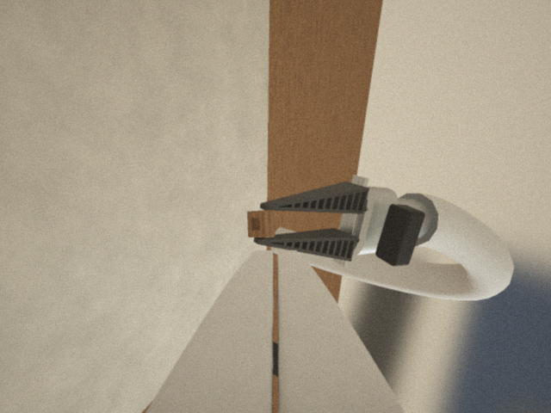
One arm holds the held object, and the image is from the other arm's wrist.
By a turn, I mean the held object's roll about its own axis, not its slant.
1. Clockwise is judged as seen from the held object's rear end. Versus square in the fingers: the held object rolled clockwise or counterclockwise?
clockwise
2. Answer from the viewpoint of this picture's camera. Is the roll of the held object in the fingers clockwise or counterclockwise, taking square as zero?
counterclockwise
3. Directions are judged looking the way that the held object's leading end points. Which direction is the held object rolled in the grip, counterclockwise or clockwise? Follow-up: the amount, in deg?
19 degrees clockwise
